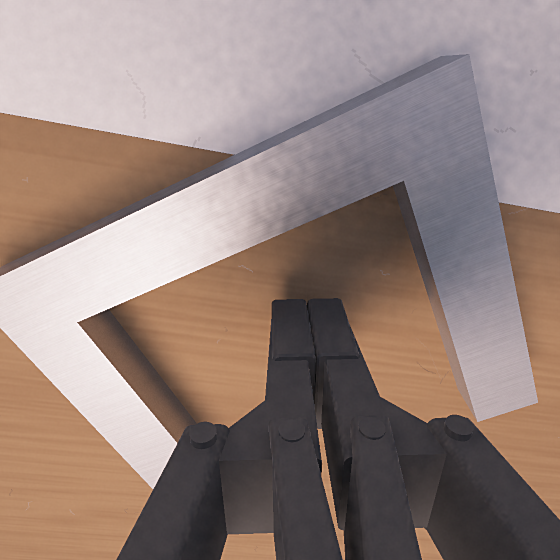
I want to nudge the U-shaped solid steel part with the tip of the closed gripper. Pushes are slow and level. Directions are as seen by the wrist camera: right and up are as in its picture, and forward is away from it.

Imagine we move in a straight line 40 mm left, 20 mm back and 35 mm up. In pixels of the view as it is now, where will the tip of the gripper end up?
(145, 197)

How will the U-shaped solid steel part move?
It slides along with almost no turn.
